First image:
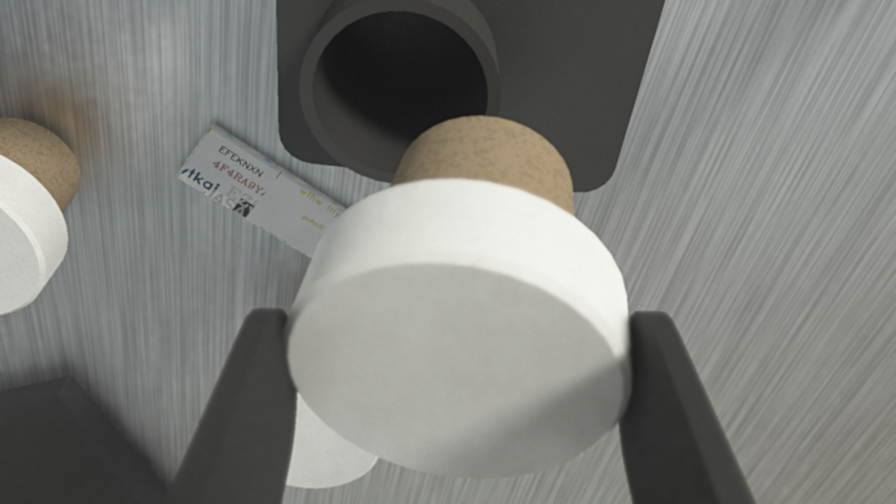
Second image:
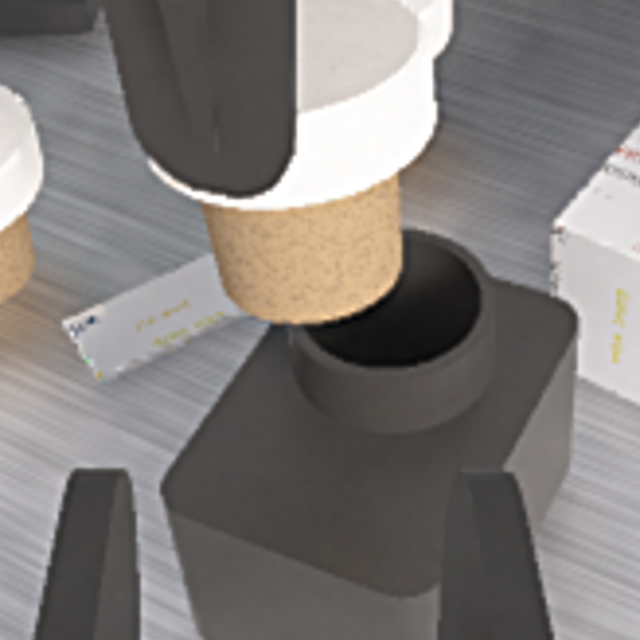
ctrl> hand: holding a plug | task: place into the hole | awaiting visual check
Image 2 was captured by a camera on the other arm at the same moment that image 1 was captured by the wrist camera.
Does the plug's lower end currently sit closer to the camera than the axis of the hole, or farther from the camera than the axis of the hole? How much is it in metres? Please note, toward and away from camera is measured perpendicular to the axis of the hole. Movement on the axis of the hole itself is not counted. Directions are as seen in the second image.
closer, 0.011 m

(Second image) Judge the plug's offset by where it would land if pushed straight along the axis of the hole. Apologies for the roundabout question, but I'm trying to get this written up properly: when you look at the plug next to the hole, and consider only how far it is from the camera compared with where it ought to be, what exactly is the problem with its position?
It's too close to the camera

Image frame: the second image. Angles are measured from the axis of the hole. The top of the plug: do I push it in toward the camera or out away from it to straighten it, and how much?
In toward the camera, 9 degrees

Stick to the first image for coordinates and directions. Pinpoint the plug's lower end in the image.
(483, 192)

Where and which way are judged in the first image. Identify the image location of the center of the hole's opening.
(400, 98)

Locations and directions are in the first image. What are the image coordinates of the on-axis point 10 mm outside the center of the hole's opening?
(396, 123)

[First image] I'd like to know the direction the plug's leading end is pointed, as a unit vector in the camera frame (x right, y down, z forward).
[0.13, -0.66, 0.74]

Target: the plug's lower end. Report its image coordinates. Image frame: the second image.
(311, 266)

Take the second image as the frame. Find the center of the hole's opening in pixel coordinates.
(390, 300)

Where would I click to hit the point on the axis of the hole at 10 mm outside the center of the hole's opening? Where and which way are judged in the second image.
(387, 259)

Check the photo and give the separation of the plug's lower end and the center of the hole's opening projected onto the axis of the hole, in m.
0.021 m

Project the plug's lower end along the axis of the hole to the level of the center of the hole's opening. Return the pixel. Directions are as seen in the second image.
(321, 352)

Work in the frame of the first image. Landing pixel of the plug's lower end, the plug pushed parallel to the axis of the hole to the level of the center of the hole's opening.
(480, 134)

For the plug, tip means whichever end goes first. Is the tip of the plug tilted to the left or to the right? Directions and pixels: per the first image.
The tip is tilted to the right.
